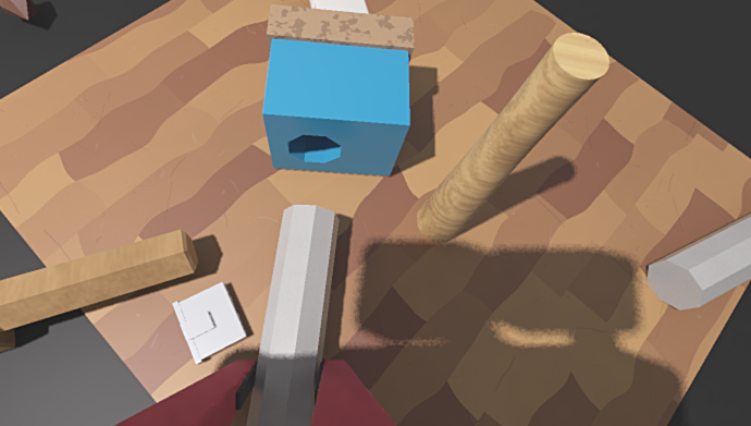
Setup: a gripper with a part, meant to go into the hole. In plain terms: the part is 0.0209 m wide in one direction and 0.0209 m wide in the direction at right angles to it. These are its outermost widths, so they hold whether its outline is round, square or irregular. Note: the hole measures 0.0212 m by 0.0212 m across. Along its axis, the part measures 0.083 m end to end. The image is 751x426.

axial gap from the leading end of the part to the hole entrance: 25.0 mm
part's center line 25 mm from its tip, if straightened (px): (307, 276)

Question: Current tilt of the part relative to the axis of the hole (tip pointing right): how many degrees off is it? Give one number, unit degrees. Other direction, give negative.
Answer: 4.0

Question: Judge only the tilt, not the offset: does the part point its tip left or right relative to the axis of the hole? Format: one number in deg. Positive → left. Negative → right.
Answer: -4.0

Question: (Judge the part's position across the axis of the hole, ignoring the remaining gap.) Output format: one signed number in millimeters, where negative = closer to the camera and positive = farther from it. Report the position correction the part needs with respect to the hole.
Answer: -8.8
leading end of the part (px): (311, 215)
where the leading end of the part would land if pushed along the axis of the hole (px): (315, 160)
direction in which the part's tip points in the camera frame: [0.10, -0.93, 0.35]
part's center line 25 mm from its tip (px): (302, 275)
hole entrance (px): (314, 149)
